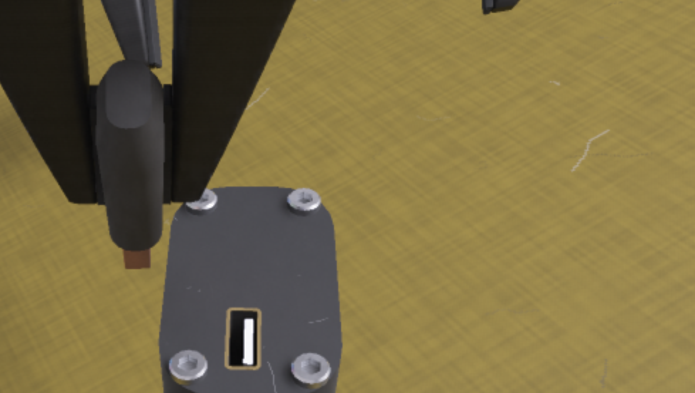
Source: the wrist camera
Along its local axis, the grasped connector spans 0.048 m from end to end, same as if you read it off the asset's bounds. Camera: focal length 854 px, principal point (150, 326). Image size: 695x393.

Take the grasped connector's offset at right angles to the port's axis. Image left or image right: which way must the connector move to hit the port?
Image right
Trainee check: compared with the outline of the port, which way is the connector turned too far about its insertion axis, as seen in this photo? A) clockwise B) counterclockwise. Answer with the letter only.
B
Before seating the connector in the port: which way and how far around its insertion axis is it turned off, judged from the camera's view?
counterclockwise 4.6°
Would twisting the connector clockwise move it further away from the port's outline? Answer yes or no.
No
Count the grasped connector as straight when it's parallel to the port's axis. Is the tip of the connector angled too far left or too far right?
Too far left
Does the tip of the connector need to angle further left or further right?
Further right
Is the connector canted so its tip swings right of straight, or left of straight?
Left
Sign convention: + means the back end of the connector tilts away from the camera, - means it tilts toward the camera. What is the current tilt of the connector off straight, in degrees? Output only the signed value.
-25.7
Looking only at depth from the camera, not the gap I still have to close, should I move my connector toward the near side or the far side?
Toward the near side.
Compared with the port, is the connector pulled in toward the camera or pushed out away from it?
Pushed out
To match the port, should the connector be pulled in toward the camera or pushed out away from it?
Pulled in
